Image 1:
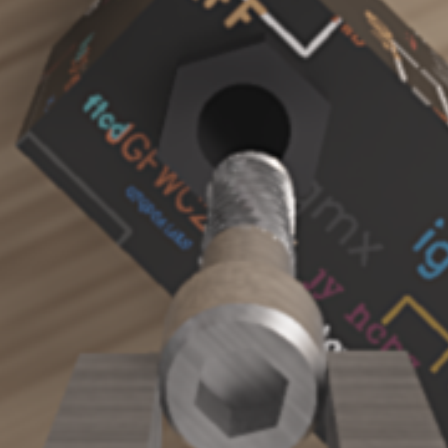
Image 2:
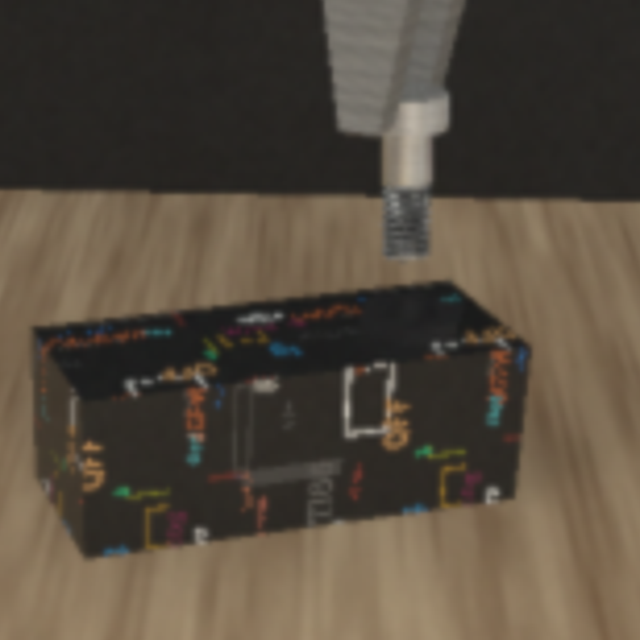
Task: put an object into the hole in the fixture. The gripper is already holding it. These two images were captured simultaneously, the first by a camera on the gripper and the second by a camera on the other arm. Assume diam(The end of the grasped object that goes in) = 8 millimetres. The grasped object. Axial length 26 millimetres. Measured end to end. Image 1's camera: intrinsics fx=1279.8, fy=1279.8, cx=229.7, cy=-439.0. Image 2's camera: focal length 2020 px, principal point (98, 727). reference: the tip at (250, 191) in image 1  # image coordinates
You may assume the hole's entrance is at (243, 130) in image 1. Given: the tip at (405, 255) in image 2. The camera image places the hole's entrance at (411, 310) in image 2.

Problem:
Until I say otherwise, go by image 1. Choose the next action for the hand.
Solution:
Swing the object's back end 2° right and 4° to the near side, pivoting on its tip. Shift the object 0.5 mm left and 1.5 mm to the near side. Then push it straight in.
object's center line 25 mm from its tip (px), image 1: (241, 383)
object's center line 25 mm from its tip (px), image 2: (408, 96)
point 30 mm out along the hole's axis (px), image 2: (425, 127)
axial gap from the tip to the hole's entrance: 9.4 mm
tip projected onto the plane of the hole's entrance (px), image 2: (401, 310)
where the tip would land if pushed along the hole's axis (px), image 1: (249, 145)
